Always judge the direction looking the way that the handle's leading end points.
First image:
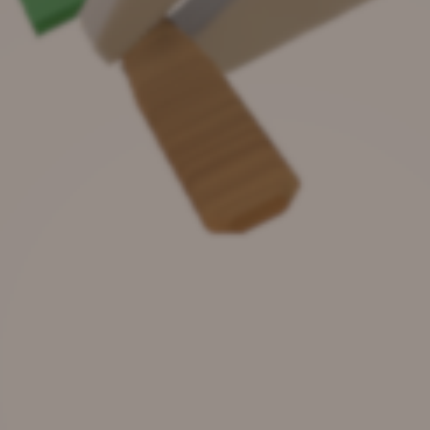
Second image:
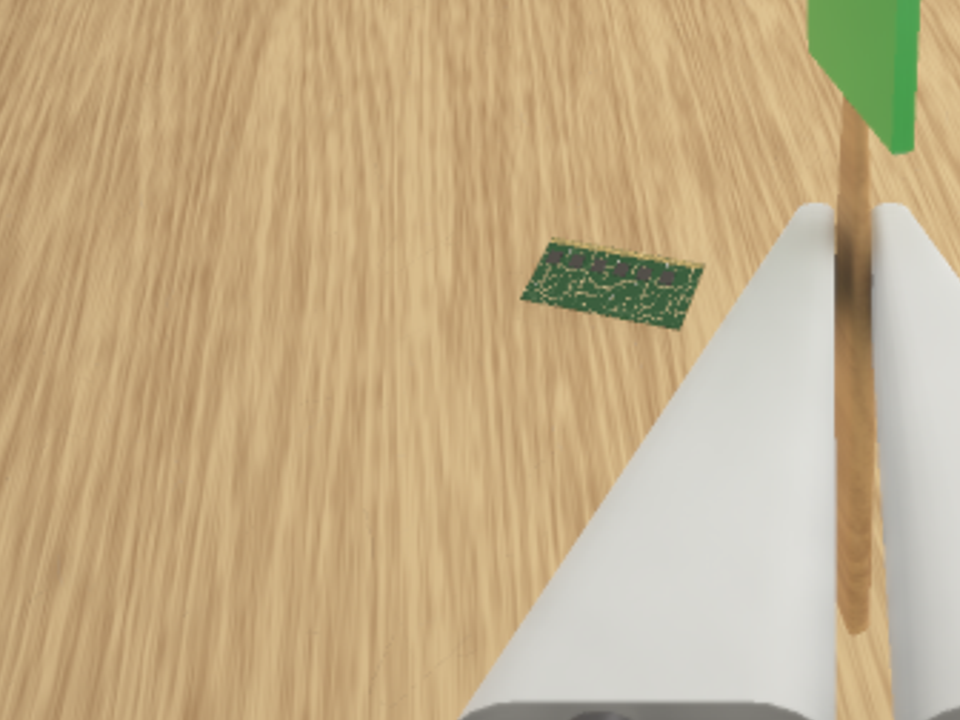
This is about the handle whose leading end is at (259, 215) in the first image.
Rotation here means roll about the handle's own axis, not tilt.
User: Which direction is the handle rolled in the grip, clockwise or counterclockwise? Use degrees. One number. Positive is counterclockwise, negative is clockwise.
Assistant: 18.3
